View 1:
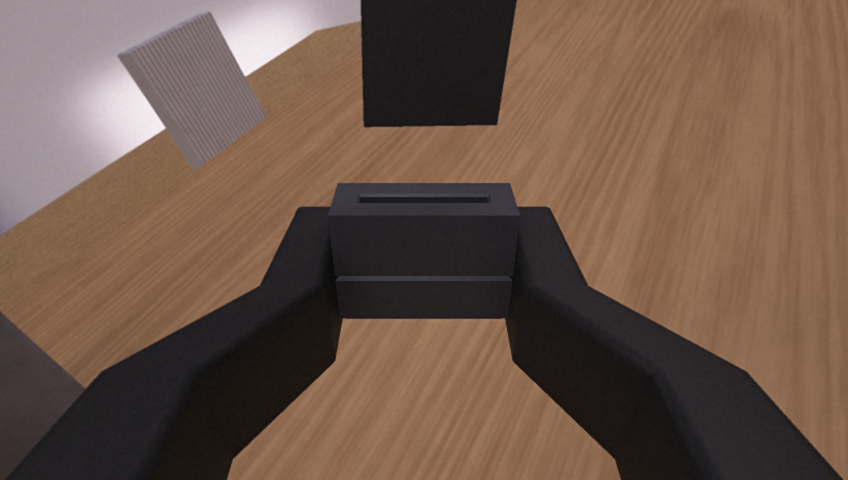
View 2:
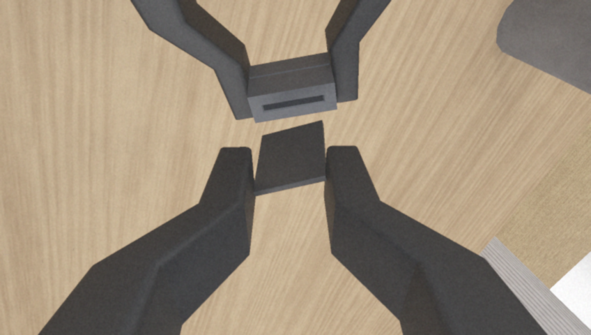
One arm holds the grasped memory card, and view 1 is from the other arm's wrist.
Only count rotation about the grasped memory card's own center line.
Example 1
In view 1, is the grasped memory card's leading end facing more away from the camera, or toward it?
away

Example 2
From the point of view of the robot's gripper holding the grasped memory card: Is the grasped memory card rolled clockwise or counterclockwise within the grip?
counterclockwise

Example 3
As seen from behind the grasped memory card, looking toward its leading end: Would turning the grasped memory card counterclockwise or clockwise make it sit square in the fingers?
clockwise
